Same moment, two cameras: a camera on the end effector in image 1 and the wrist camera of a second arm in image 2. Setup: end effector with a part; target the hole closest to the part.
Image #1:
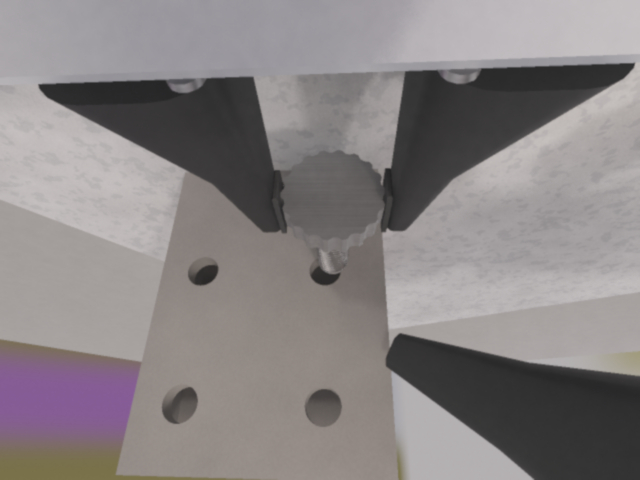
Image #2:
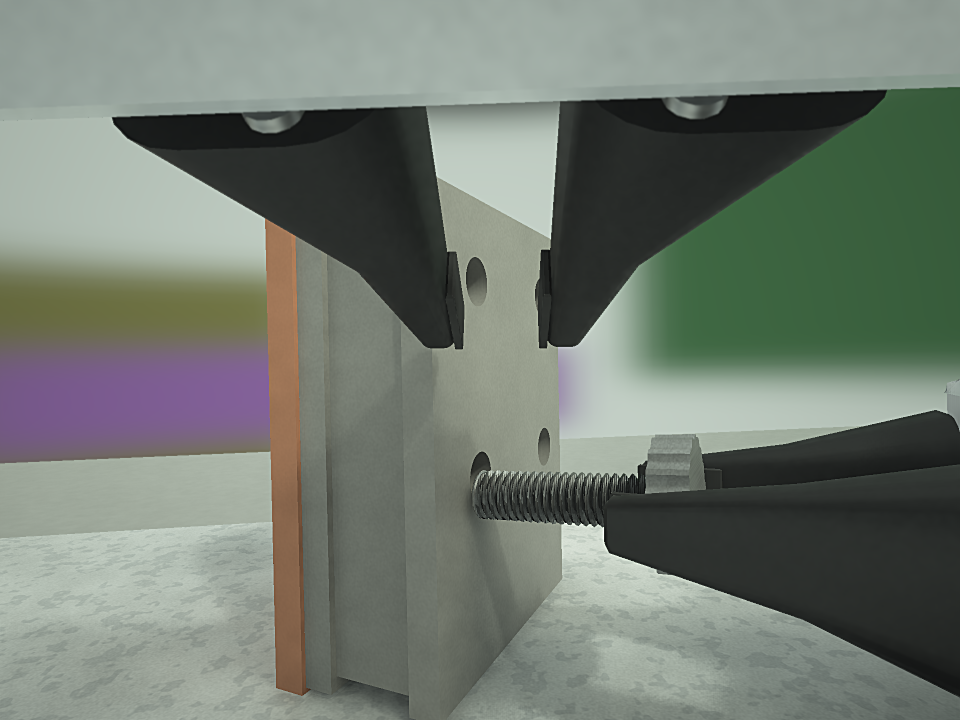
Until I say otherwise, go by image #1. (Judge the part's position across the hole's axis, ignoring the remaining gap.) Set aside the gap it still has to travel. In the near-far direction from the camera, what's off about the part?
It's too far from the camera.
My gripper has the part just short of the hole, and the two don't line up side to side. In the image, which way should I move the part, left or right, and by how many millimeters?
Left, 3.5 mm
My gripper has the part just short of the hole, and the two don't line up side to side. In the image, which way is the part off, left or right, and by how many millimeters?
Right, 3.5 mm
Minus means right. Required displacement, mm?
3.5 mm
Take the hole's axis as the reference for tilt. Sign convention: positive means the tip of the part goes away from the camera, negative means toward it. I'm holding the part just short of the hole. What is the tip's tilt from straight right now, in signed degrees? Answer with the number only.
3
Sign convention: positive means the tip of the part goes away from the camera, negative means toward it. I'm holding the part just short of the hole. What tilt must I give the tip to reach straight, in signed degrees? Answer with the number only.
-3
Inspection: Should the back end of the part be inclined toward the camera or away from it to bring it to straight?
The back end should be inclined 3° away from the camera.
